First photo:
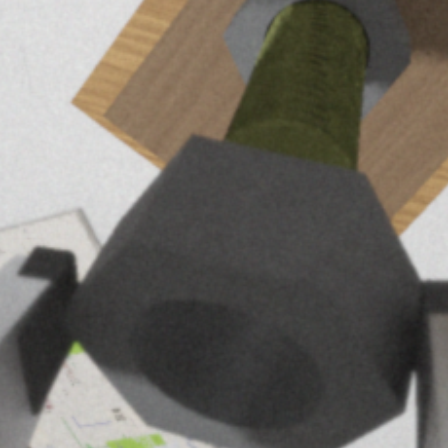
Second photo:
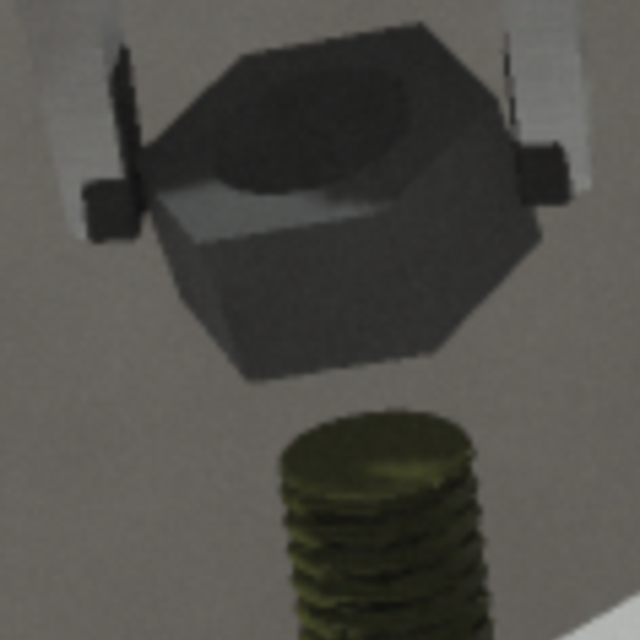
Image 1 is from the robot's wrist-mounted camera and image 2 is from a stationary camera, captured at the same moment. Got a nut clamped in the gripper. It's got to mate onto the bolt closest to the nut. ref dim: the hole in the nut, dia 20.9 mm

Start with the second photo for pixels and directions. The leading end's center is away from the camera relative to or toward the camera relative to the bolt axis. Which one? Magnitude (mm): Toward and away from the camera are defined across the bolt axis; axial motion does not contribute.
Away, 0.5 mm
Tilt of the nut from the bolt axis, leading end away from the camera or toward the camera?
Away
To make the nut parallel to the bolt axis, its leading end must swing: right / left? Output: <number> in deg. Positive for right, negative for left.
-10
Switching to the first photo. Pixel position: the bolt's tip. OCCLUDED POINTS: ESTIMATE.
(282, 187)
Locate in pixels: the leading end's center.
(270, 257)
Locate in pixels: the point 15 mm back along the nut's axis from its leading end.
(230, 355)
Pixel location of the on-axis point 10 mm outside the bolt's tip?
(272, 225)
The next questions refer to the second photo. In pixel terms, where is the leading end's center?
(361, 271)
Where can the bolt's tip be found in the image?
(374, 448)
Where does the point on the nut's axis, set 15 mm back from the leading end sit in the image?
(317, 147)
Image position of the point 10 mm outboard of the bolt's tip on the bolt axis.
(362, 354)
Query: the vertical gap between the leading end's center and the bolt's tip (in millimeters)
18.5 mm
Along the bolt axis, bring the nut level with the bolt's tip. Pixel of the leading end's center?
(382, 444)
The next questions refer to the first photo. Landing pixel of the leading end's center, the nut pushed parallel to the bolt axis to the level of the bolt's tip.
(288, 183)
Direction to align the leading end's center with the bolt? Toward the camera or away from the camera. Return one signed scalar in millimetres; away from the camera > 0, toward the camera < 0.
0.8
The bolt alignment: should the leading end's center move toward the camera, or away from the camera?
Away
